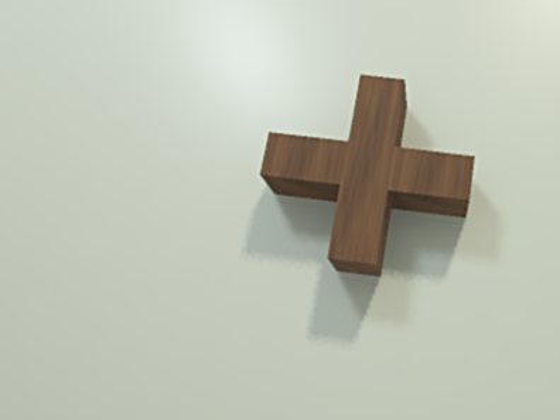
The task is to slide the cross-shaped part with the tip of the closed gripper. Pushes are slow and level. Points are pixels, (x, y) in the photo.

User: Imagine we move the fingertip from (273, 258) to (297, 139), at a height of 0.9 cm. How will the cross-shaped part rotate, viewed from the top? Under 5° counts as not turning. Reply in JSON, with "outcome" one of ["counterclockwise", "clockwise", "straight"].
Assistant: {"outcome": "clockwise"}
